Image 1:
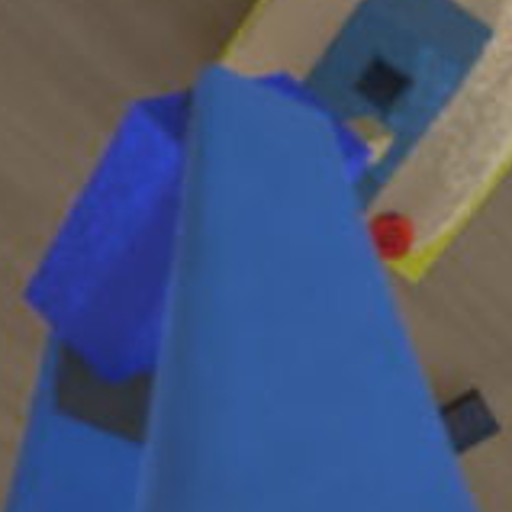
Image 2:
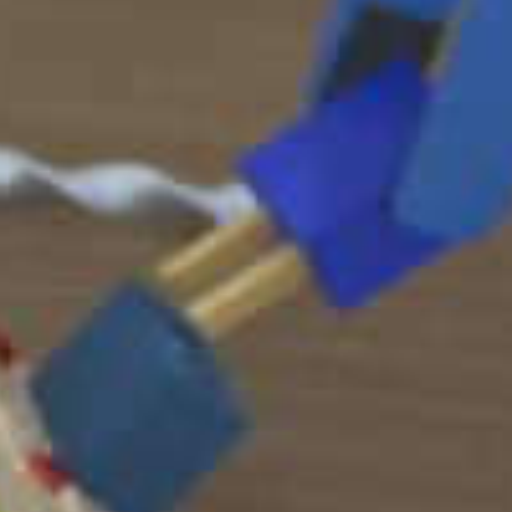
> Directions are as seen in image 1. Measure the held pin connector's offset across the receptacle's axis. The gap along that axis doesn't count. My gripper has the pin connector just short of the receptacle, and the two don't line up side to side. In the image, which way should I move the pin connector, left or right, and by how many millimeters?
Left, 0.8 mm
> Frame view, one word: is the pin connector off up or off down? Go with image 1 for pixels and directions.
down
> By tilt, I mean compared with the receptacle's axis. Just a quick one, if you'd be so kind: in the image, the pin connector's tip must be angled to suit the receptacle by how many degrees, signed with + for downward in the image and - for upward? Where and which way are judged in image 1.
-6°
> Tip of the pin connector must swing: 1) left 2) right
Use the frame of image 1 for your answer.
1
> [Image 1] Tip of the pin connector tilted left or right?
Right
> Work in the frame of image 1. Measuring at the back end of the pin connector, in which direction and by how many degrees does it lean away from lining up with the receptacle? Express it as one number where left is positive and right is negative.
+18°
